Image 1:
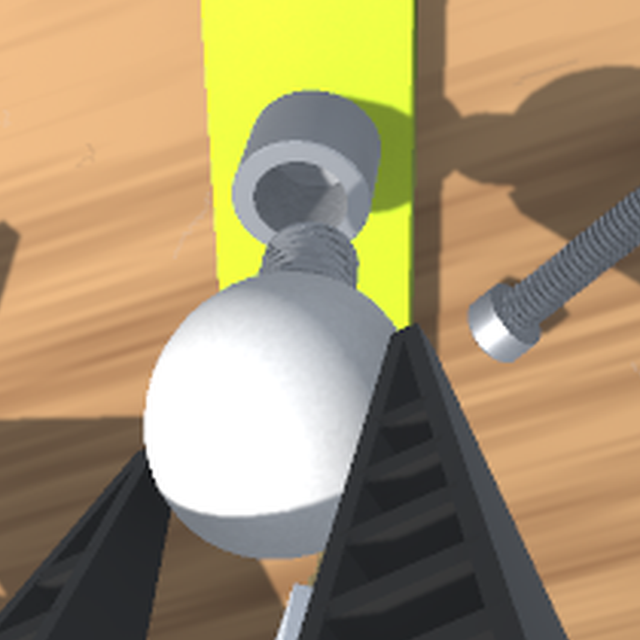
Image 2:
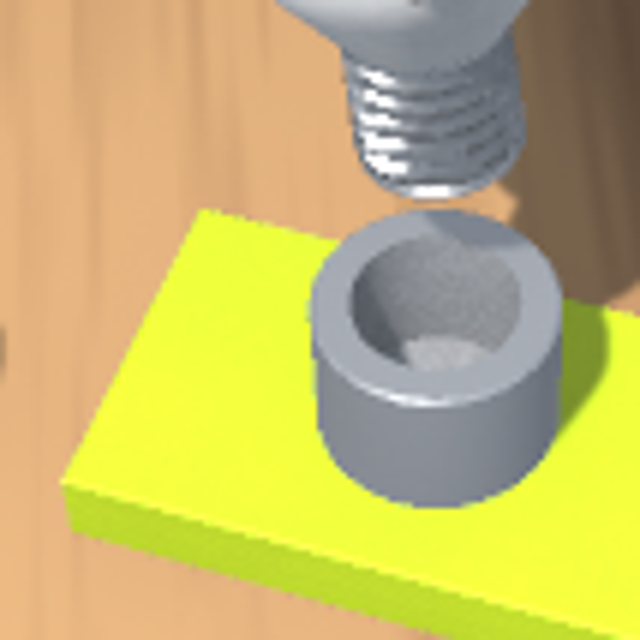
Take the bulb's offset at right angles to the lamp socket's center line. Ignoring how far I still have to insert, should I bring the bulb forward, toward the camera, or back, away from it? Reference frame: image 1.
I should bring it back.
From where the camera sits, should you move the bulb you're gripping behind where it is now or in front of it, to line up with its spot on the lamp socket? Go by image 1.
Behind
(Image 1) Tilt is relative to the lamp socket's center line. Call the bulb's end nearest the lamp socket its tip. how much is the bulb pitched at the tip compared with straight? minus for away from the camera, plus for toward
-7°
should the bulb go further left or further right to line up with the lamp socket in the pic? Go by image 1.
further left
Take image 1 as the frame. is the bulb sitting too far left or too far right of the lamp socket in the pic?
too far right
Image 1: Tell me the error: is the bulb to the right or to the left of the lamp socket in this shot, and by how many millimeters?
To the right, 3.8 millimeters
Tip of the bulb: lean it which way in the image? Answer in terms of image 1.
Right
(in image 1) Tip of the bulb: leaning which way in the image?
Left
